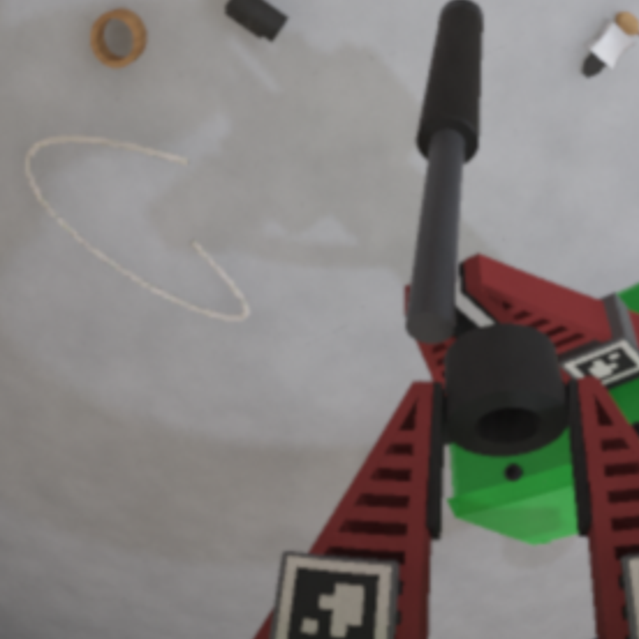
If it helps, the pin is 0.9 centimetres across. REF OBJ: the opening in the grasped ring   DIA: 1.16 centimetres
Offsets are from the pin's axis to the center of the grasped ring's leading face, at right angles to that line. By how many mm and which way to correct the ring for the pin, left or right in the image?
13 mm left
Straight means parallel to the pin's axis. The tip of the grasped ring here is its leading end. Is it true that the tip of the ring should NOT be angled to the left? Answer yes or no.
yes
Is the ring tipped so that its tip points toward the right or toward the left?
Its tip points toward the left.
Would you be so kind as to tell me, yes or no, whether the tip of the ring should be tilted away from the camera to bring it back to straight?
No
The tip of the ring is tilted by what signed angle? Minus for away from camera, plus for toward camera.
-3°
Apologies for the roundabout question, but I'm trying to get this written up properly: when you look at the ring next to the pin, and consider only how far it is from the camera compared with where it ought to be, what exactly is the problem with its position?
It's too far from the camera
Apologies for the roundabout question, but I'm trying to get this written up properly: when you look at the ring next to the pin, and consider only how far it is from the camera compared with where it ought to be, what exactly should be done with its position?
Move it closer to the camera
